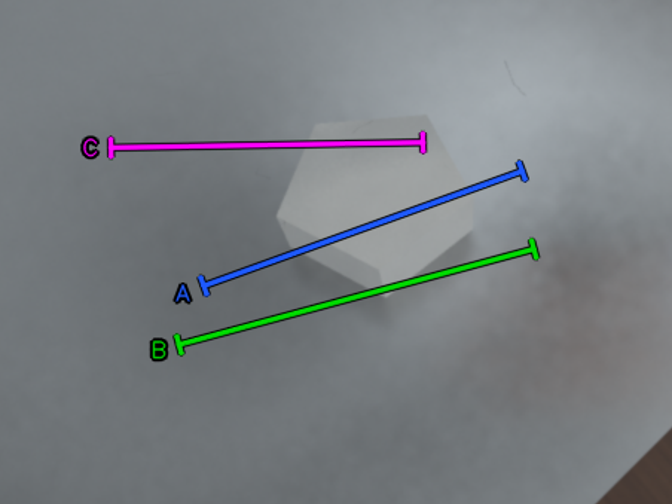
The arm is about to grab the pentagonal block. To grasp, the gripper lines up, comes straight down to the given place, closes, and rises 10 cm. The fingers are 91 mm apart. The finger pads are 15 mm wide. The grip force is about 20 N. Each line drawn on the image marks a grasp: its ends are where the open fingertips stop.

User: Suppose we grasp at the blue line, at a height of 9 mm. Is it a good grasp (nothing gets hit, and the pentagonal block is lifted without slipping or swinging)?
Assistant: Yes
